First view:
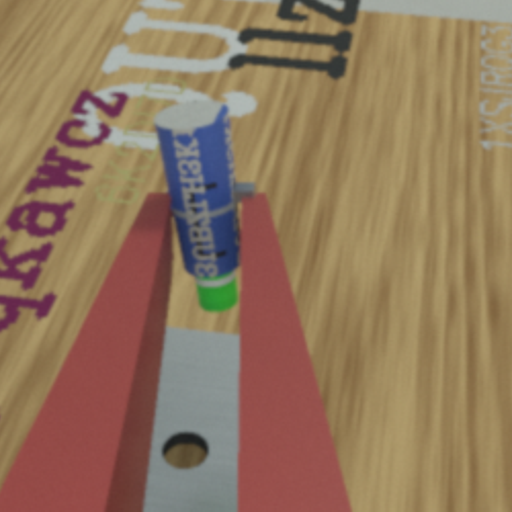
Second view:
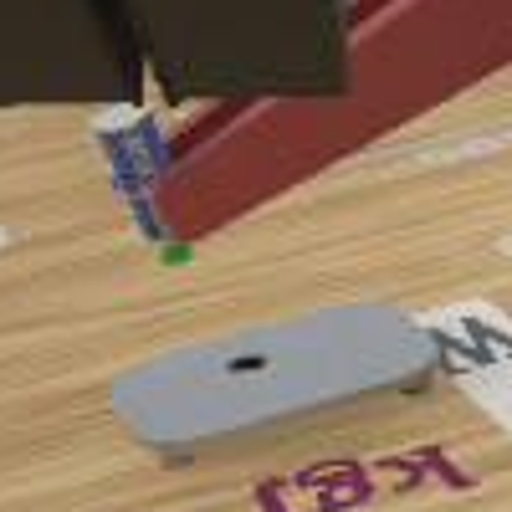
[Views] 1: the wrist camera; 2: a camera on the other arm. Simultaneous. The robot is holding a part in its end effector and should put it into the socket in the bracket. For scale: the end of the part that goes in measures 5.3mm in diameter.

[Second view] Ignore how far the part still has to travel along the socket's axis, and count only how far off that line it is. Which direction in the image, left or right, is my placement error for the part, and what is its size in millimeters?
Left, 7.3 mm
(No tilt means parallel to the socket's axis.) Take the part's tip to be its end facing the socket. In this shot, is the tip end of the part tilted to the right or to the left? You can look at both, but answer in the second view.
It's tilted to the right.
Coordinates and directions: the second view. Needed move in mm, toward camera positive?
2.1 mm
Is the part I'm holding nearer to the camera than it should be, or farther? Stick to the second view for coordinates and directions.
It's farther than it should be.
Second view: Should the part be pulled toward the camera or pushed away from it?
pulled
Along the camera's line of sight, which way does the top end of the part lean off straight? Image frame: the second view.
Toward the camera
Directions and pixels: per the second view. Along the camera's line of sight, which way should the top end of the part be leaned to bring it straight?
Away from the camera
